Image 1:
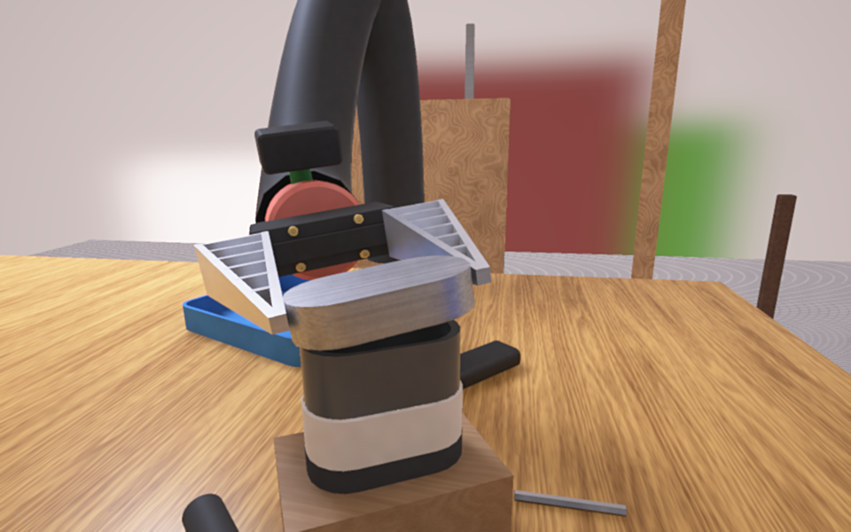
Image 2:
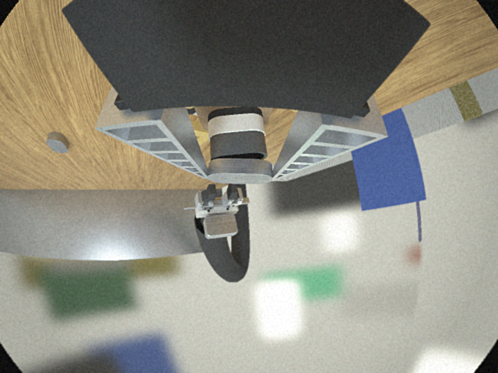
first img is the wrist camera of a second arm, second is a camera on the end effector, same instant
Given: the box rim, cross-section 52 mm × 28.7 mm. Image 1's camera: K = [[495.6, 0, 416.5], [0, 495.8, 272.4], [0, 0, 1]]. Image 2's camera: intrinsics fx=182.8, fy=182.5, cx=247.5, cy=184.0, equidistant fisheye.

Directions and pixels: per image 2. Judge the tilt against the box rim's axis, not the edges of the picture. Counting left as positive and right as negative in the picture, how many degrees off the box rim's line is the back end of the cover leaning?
7°
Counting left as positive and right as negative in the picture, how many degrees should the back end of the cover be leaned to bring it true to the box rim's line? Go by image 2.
-7°
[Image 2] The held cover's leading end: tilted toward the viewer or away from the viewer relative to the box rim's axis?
Away
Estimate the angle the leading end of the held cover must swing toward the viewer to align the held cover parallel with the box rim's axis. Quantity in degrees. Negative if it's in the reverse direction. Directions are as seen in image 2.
+4
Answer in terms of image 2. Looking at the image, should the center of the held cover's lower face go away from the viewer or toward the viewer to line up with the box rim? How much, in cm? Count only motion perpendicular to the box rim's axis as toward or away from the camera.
0.26 cm toward
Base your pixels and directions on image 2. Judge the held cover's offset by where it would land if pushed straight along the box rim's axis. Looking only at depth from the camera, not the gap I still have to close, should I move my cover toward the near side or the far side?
Toward the near side.
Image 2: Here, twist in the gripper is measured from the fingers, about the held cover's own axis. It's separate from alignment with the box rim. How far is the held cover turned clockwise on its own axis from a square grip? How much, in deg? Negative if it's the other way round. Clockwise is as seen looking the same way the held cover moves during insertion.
0
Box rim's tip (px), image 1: (381, 331)
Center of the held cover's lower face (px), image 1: (384, 317)
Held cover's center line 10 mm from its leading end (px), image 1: (379, 287)
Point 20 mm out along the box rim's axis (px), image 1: (379, 271)
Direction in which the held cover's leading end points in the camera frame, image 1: [0.15, 0.96, 0.25]
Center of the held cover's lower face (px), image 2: (240, 165)
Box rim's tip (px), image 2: (239, 158)
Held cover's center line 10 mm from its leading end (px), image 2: (240, 175)
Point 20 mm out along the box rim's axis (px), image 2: (241, 180)
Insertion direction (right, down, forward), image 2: [-0.11, -0.98, 0.17]
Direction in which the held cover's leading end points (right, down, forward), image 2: [0.01, -0.97, 0.24]
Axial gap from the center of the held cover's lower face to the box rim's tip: 0.57 cm
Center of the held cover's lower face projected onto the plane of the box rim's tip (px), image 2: (239, 159)
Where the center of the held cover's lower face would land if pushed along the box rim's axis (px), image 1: (385, 334)
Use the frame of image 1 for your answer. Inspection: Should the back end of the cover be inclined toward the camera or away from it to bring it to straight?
The back end should be inclined 2° toward the camera.
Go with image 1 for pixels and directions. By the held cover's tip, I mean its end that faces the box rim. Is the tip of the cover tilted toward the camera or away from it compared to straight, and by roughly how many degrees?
Toward the camera, 2°
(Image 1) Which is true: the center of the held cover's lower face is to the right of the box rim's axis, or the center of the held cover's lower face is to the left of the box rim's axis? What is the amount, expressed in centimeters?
0.12 cm right
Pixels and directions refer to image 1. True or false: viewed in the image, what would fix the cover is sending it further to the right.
False
